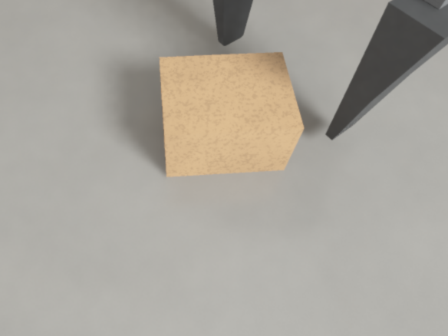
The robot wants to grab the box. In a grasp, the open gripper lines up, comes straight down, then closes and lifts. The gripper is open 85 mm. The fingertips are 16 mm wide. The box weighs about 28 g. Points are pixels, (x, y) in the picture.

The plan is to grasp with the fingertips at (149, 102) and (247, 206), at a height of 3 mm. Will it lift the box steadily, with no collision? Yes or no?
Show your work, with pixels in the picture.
Way in: clear.
The fingers overlap it by 32 mm from their tips.
Width at the pads: 61 mm
Once gripped, the pads press on it about 15° from head-on.
Weight: about 28 g
Center of mass: (223, 115), 20 mm horizontally from the middle of where it's gripped
The pads can hold that.
Answer: Yes
